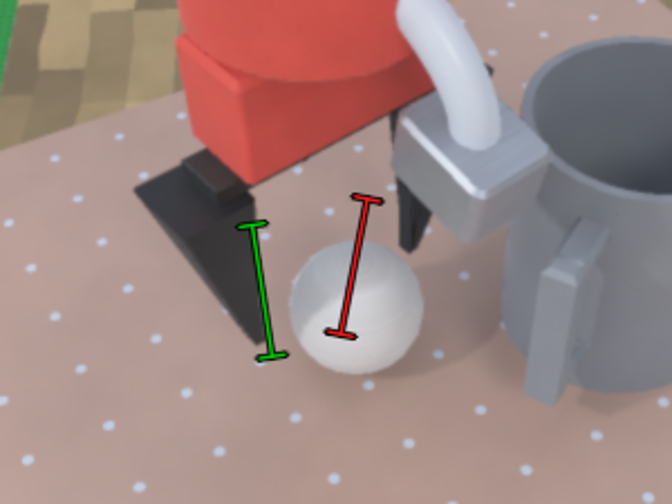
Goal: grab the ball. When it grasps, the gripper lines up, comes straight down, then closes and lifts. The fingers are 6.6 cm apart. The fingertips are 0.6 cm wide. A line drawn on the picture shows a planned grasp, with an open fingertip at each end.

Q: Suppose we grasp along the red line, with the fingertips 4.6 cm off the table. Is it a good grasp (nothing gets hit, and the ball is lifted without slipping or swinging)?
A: No.
